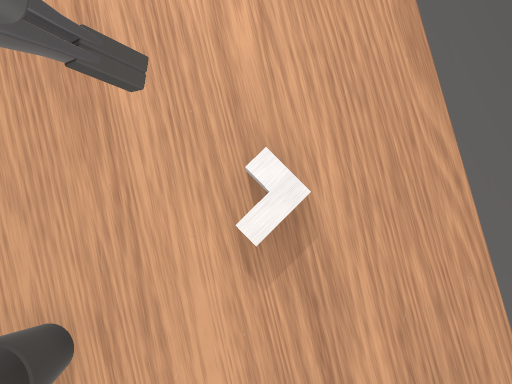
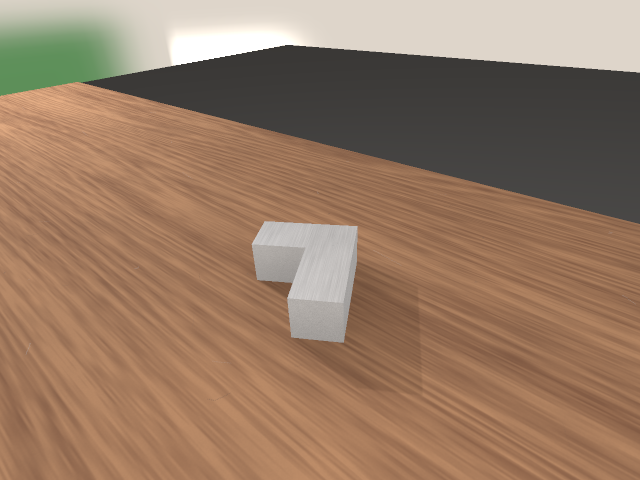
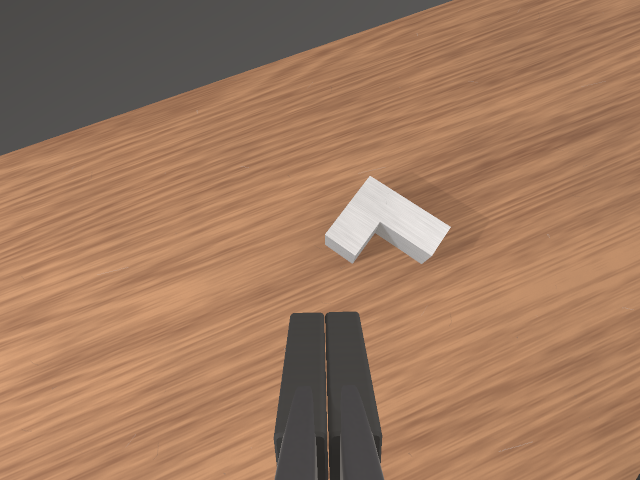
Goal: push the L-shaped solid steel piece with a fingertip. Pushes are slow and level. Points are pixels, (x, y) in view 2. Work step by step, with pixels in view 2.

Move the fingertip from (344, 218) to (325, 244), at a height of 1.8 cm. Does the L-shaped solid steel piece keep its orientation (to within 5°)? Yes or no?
Center of mass: (313, 268)
The line of the push goes through the center of mass.
That leaves almost no lever to turn it.
Answer: Yes
